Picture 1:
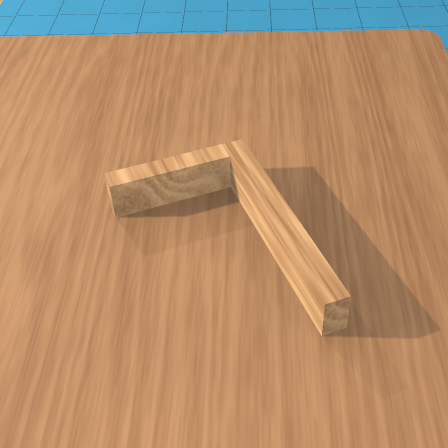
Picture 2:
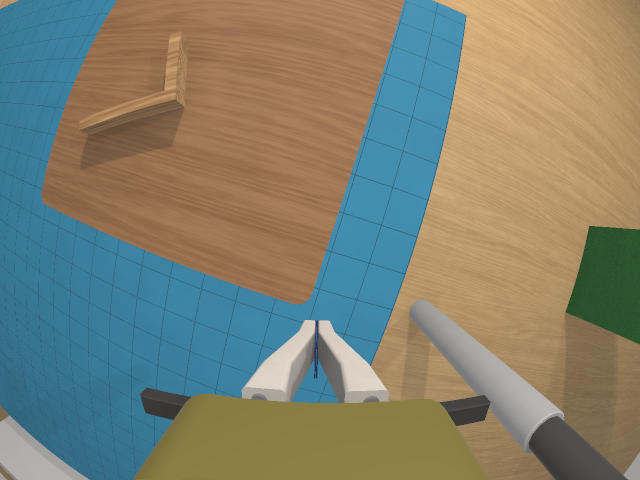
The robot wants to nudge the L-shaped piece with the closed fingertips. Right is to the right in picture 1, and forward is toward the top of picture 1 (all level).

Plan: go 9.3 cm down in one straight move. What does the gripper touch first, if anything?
Nothing
